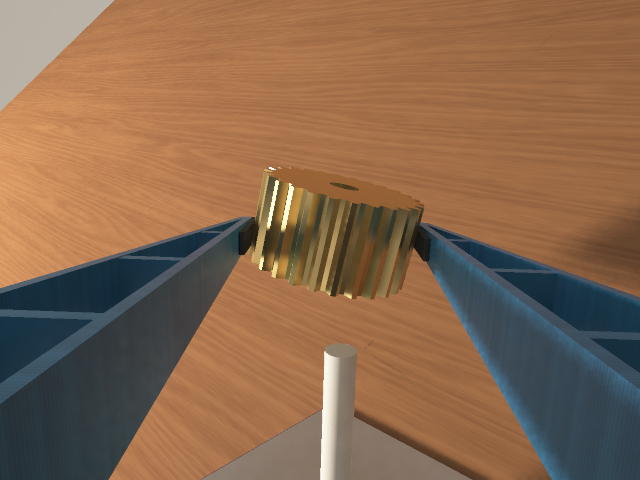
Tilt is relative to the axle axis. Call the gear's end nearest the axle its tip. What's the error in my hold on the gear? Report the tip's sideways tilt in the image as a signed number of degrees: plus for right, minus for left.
-10.6°
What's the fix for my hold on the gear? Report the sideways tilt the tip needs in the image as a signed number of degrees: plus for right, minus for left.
10.6°
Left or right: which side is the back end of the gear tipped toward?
Right
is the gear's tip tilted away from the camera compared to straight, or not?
yes
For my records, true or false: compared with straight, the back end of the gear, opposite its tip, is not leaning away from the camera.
True
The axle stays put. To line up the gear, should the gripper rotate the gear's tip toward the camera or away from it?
Rotate the tip 1.9° toward the camera.
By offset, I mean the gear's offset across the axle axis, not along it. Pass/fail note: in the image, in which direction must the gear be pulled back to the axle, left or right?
Right
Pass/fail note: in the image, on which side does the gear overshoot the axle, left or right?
Left
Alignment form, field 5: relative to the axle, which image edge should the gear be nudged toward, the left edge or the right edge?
Right edge
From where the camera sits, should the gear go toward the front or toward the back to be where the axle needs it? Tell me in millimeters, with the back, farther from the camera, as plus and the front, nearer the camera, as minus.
-25 mm
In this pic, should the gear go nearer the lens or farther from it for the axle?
Nearer
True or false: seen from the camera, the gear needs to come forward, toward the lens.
True
